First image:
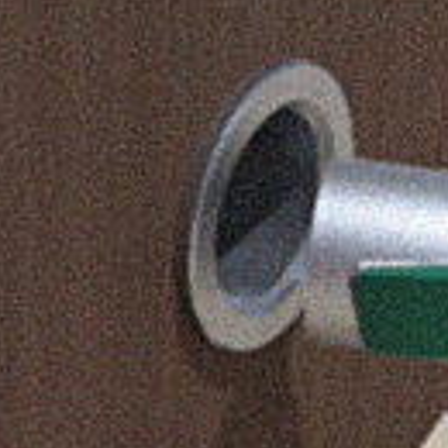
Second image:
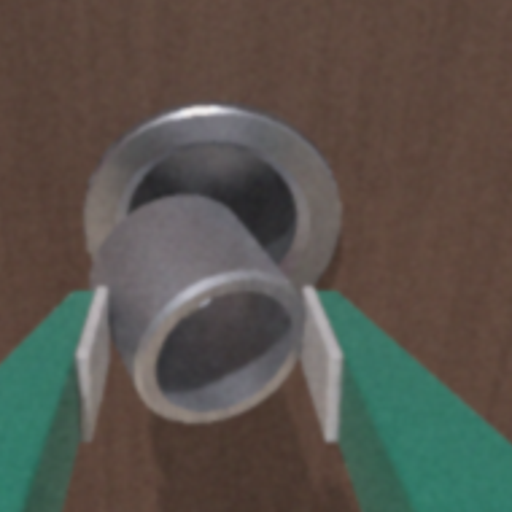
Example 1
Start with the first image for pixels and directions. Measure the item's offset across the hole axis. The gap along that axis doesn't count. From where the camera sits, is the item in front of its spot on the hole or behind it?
in front

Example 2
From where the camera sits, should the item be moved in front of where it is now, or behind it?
behind

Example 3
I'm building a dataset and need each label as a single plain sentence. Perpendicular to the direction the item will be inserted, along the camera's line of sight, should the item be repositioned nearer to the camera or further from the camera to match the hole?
It should be repositioned further from the camera.

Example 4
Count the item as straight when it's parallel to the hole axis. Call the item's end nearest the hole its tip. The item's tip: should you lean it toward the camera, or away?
away

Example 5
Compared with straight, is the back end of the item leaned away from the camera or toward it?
Away from the camera

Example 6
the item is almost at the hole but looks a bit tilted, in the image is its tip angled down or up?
its tip is angled down.

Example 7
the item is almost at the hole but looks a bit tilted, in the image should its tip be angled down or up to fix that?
its tip should be angled up.

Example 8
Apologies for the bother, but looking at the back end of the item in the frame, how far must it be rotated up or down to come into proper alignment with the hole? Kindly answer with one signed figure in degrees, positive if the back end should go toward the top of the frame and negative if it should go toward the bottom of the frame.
-9°

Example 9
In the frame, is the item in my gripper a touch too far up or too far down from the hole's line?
down
